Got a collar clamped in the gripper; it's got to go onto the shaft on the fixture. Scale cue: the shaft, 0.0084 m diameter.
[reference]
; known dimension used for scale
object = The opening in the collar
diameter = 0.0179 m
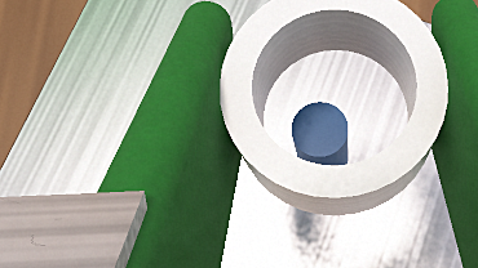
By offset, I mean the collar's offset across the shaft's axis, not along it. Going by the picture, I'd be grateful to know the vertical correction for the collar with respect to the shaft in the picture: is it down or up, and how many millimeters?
Up, 3.0 mm
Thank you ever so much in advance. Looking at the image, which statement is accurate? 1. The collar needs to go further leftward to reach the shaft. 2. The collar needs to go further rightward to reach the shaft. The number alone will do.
1
